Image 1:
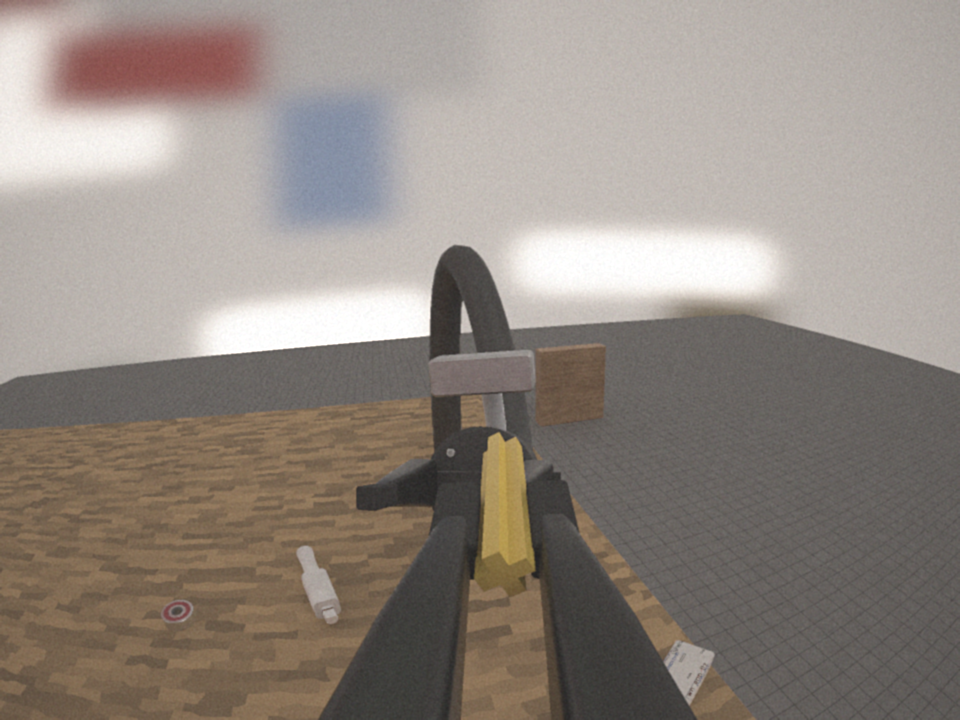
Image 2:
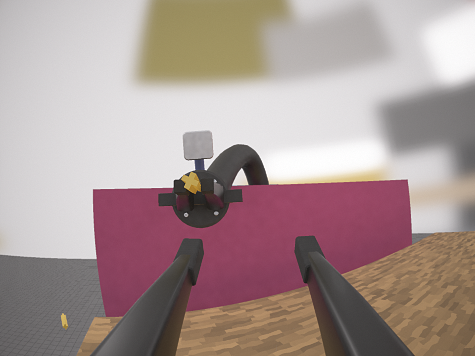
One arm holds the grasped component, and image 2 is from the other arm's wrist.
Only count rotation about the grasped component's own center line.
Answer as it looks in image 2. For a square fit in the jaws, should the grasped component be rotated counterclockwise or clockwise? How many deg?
Counterclockwise, 27 degrees
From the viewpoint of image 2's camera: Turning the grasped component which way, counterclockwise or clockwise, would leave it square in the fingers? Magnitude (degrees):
Counterclockwise, 27 degrees
